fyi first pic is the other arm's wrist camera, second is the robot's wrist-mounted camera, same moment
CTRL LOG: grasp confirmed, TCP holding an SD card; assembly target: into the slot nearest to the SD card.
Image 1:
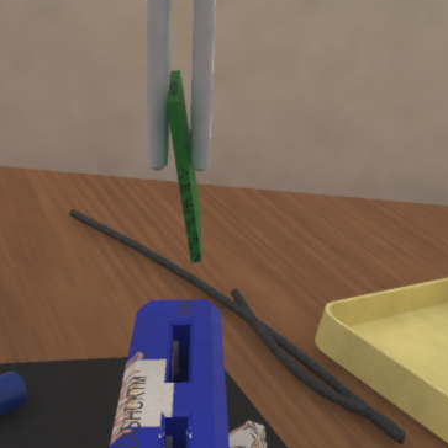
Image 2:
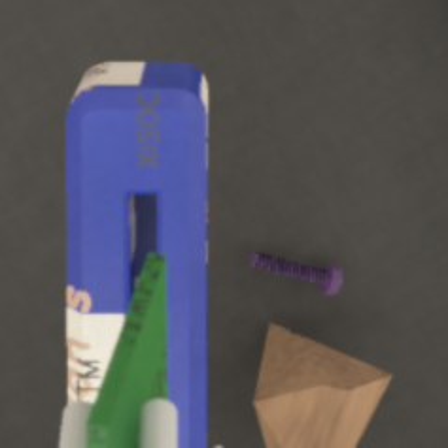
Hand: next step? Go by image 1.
Tilt the SD card's tail end 7° right and 7° away from the camera, pivoting on its leading end. Shift the SD card 3.6 mm left and 2.8 mm toward the camera. Then guide it straight in.
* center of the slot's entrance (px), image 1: (180, 348)
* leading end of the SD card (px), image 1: (196, 235)
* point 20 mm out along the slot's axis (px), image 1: (178, 257)
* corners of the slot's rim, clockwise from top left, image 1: (173, 322), (190, 322), (188, 380), (168, 380)
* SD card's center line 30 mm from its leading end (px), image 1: (175, 94)
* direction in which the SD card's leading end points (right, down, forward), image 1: [0.13, 0.94, 0.33]
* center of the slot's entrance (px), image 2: (142, 283)
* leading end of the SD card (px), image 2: (159, 343)
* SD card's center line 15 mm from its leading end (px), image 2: (134, 423)
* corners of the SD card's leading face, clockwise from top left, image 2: (149, 252), (166, 253), (168, 431), (151, 430)
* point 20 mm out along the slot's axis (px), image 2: (132, 351)
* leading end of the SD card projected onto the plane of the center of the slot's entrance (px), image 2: (167, 264)
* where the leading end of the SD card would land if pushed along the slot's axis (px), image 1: (197, 342)
